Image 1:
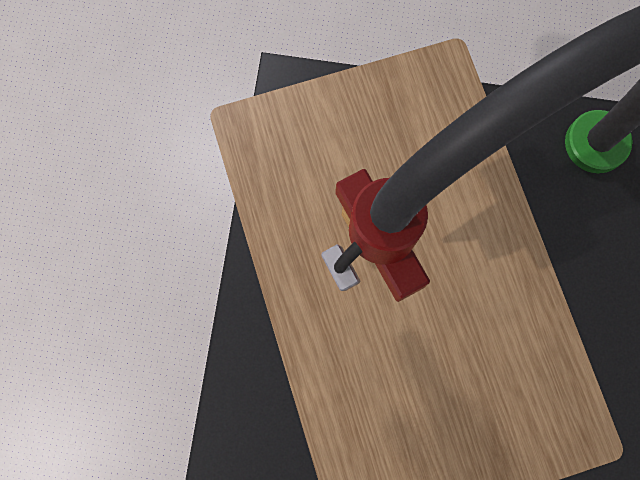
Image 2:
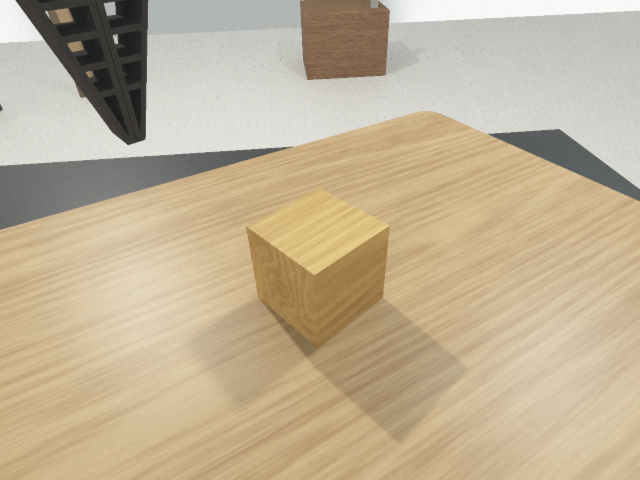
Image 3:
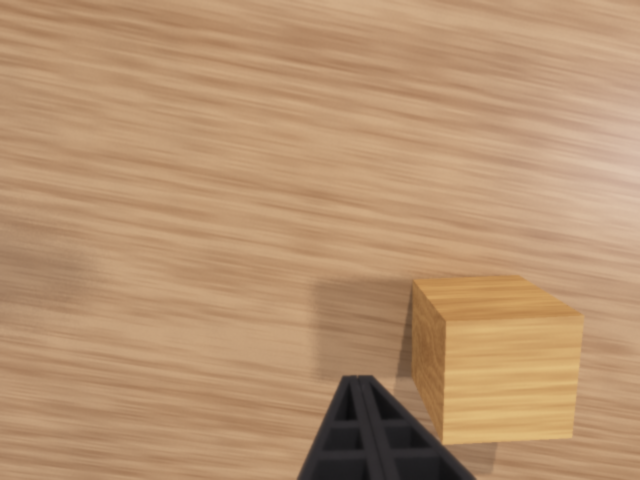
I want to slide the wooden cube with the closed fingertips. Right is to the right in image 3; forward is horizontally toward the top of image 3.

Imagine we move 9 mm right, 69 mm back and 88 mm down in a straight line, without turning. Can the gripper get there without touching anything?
Yes.
